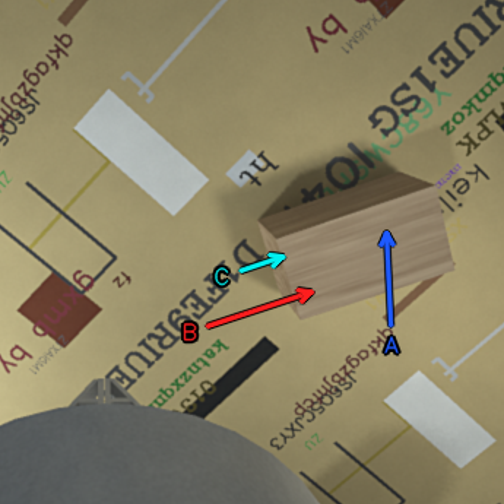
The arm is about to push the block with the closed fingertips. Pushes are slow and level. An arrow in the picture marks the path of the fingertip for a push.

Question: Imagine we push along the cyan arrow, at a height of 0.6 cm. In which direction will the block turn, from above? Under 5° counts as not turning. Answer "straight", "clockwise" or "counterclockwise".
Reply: straight
